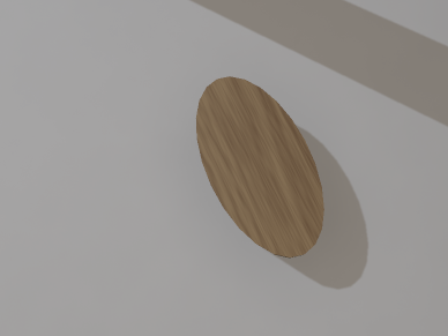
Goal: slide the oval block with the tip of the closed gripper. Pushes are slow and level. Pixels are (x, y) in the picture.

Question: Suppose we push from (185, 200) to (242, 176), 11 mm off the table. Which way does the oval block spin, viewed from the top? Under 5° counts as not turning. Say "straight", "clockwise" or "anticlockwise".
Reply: straight
